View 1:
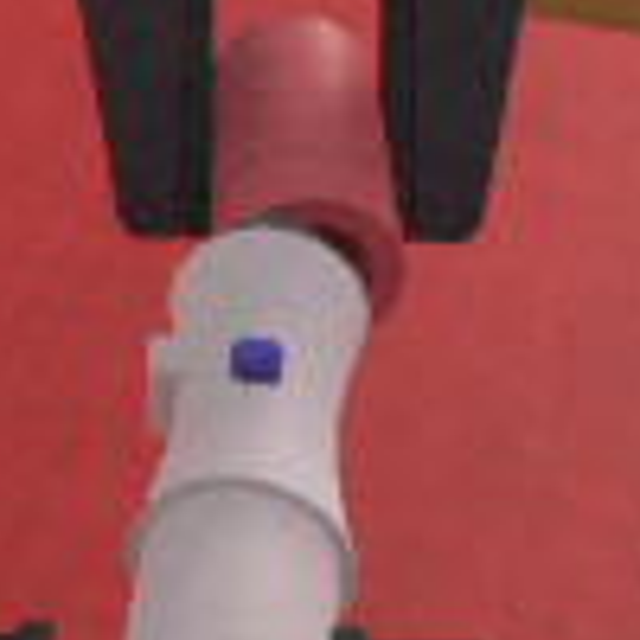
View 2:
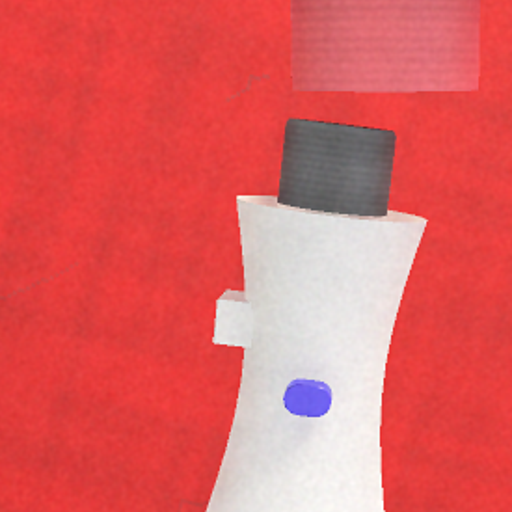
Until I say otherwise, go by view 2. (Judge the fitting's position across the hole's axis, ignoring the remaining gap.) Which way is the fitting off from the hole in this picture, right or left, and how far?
Left, 3 mm
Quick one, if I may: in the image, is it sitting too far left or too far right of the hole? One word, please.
left
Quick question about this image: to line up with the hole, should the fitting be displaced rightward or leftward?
It should be displaced rightward.
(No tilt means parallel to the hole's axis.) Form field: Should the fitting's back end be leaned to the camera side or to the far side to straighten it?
The back end should be leaned 2° to the far side.
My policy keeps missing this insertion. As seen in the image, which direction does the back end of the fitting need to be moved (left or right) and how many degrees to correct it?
Right, 7 degrees
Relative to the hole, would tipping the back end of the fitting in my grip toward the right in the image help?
Yes
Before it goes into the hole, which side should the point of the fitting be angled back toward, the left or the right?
It should be angled back toward the left.
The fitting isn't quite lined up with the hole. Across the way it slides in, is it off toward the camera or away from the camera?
toward
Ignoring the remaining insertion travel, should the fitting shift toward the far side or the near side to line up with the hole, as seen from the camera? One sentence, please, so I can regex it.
It should shift toward the far side.
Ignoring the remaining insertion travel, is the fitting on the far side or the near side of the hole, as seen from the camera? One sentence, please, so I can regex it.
It is on the near side.
